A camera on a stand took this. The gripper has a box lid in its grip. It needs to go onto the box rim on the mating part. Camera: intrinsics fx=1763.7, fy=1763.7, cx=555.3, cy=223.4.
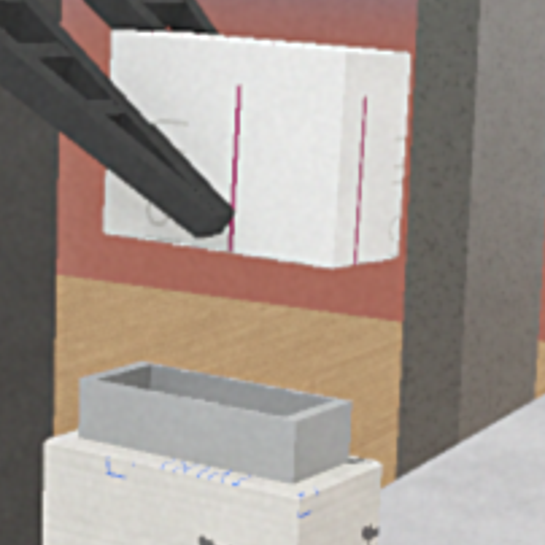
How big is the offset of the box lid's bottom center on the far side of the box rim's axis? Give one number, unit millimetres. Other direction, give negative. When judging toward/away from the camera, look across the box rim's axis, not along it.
12.0

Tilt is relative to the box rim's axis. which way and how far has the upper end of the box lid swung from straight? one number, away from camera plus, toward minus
+2°

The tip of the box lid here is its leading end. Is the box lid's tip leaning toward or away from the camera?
It's leaning toward the camera.

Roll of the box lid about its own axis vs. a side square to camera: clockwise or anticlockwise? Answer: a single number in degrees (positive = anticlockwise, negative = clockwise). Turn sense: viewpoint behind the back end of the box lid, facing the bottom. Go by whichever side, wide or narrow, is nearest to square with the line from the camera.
-36

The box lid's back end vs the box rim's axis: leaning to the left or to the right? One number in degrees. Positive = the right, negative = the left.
1
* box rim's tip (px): (214, 389)
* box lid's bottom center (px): (249, 245)
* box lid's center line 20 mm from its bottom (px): (257, 111)
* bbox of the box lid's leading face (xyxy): [103, 225, 397, 268]
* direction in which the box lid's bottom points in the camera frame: [-0.07, 0.99, 0.11]
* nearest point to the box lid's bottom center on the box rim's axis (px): (218, 258)
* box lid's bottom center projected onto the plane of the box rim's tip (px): (245, 370)
